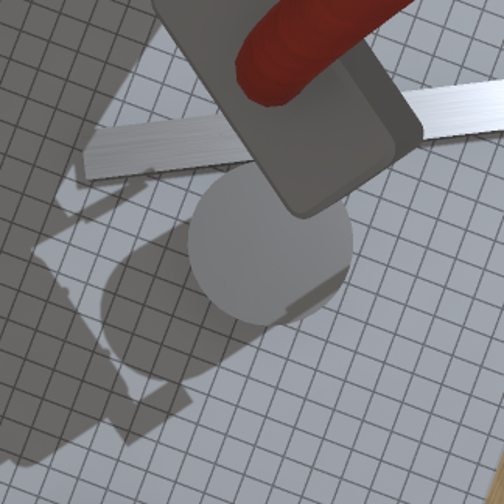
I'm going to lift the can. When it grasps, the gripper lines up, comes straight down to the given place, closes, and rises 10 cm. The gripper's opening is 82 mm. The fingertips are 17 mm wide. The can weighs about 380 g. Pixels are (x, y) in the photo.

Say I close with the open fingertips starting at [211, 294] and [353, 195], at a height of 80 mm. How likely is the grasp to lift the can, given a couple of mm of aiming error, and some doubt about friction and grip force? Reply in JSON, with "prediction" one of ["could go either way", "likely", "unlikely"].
{"prediction": "could go either way"}
